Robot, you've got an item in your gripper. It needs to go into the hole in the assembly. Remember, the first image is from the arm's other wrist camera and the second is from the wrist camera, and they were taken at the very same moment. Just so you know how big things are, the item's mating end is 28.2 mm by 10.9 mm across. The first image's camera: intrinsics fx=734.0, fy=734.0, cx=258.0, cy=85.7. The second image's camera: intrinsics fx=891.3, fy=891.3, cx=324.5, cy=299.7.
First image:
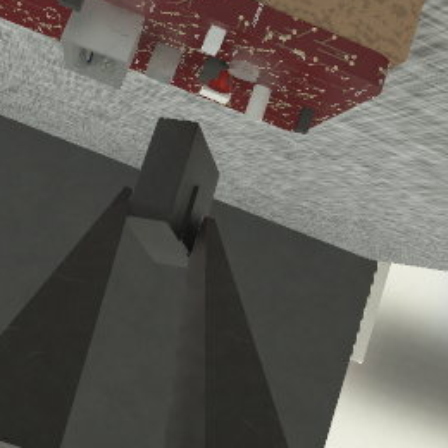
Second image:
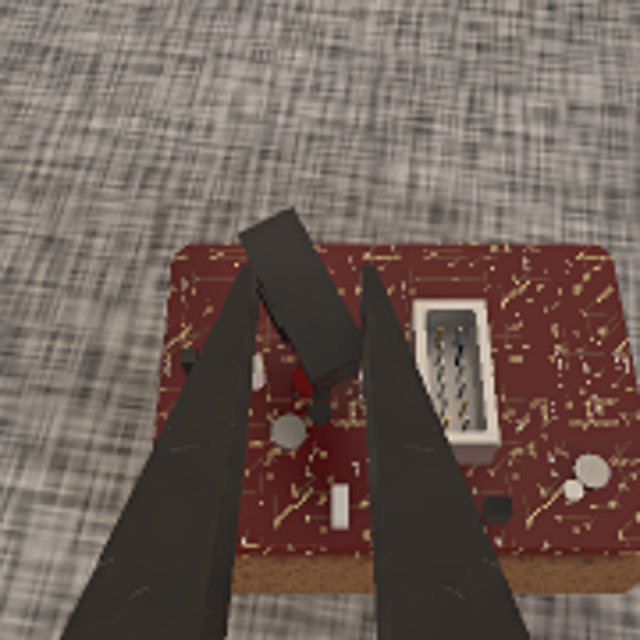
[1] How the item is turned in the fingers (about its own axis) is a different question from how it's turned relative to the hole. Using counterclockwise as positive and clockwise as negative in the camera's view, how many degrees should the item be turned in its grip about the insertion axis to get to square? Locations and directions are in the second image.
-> -27°
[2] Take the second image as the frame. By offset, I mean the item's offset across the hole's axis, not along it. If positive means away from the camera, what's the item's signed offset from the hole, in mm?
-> +1 mm
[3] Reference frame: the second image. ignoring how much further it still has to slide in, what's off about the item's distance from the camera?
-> it's too far
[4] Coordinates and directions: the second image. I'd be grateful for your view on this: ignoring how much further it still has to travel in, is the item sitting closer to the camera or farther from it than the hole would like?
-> farther
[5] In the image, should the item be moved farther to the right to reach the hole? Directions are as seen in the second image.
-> Yes
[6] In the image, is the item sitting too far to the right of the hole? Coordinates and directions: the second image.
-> No
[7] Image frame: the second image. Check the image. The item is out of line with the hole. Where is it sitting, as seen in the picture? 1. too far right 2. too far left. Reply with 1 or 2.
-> 2
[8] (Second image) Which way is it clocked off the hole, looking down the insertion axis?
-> Counterclockwise
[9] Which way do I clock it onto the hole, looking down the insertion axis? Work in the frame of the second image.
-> Clockwise
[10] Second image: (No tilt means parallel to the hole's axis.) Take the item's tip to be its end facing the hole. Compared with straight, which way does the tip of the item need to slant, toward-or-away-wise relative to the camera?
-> Toward the camera
